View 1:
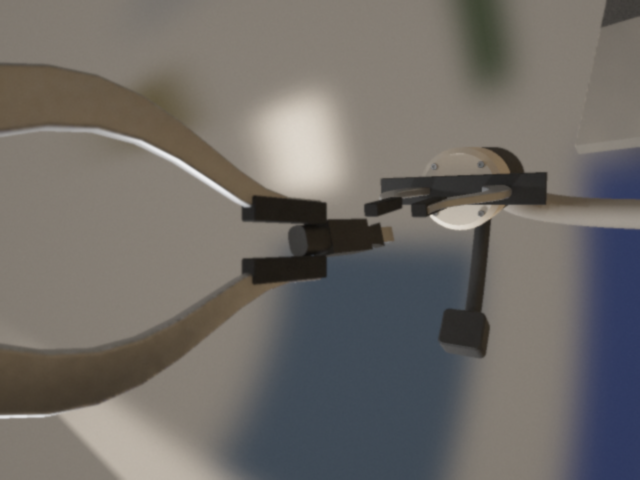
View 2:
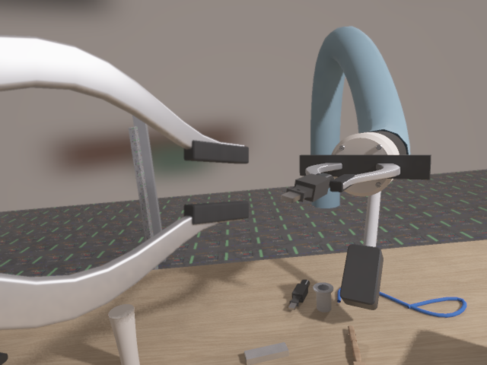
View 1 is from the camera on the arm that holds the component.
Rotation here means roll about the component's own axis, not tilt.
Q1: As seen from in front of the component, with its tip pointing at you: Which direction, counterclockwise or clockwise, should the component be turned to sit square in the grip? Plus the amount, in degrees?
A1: Counterclockwise, 12 degrees
